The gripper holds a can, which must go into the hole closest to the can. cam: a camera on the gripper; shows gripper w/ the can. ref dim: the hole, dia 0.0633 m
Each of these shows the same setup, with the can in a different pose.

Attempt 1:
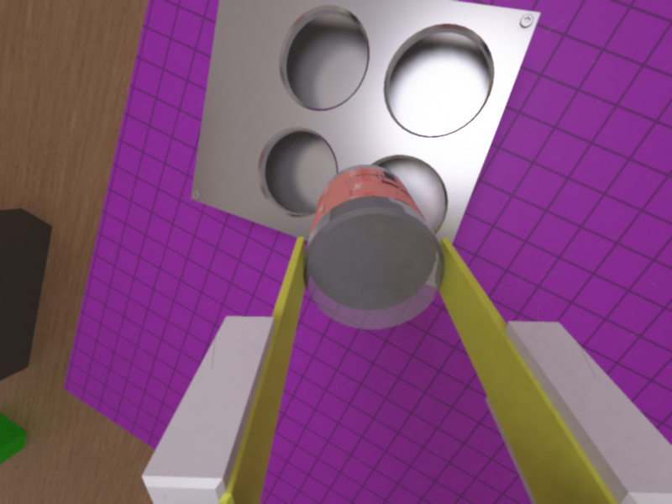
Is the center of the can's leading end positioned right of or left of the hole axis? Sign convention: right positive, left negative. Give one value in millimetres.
-19.4
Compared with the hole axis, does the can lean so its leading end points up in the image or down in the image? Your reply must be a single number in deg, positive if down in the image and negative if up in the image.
-14.7
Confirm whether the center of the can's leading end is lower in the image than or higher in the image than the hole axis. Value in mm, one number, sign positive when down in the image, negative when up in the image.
3.1
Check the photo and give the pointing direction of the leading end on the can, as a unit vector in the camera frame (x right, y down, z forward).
[0.03, -0.43, 0.90]

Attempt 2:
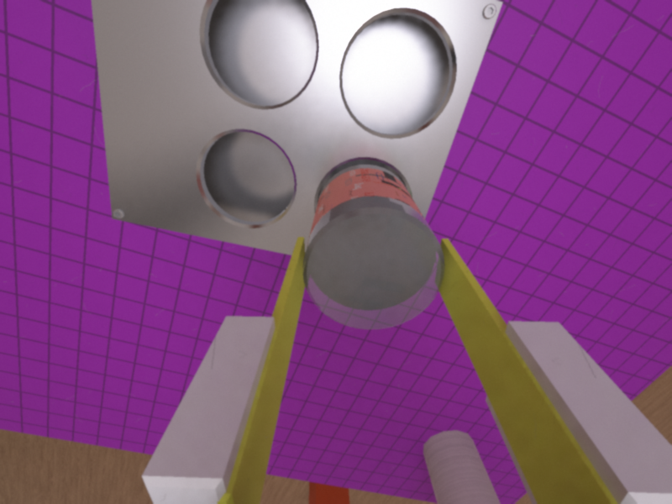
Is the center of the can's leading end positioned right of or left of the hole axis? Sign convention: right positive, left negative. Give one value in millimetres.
0.0
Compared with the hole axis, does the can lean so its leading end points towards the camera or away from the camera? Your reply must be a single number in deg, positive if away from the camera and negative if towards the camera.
0.0
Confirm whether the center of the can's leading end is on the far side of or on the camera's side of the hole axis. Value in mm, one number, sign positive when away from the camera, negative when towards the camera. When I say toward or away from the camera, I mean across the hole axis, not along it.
0.0
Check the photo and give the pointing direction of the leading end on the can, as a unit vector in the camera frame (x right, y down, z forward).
[0.03, -0.43, 0.90]
